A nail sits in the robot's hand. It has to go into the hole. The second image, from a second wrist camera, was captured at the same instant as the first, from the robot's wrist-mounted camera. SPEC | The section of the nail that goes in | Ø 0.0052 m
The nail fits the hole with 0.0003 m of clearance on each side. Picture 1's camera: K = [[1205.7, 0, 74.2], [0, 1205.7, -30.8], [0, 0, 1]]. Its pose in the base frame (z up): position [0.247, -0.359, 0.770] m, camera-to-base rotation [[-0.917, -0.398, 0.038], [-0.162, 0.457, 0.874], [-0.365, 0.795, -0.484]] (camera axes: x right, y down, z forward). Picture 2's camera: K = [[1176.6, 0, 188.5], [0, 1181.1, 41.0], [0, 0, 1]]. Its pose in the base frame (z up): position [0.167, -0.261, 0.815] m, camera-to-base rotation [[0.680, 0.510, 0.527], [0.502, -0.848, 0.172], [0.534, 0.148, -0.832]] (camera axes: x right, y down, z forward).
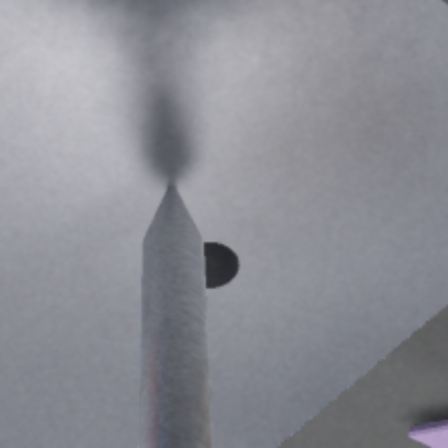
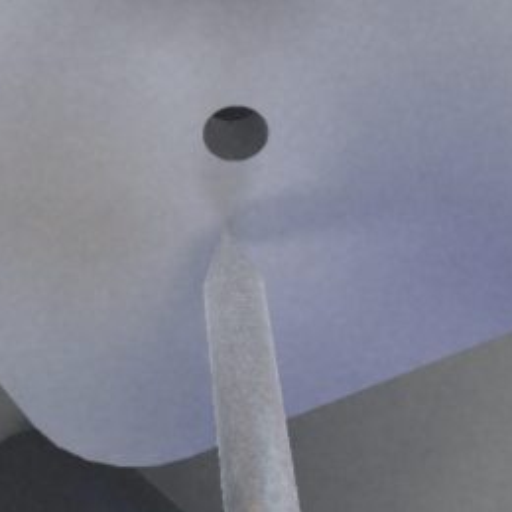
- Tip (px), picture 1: (172, 187)
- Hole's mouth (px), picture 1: (208, 265)
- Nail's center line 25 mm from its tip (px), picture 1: (175, 404)
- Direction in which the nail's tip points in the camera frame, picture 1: [0.06, -0.47, 0.88]
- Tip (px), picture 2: (226, 229)
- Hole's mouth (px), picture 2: (235, 133)
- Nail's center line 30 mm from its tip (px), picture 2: (260, 504)
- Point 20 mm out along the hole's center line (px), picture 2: (250, 285)
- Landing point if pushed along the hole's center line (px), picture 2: (226, 227)
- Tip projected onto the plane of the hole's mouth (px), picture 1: (171, 185)

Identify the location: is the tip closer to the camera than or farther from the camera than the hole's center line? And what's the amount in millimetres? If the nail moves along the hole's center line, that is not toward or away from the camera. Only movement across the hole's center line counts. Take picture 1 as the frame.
Closer, 9.9 mm

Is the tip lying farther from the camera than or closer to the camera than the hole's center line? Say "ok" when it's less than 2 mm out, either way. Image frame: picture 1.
Closer

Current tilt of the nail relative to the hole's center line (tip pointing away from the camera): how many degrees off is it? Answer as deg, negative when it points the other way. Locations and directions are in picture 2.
-1.2

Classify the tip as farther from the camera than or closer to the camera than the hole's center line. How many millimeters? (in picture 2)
Farther, 10.1 mm

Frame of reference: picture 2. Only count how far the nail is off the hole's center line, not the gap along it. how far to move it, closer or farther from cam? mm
closer, 10.1 mm
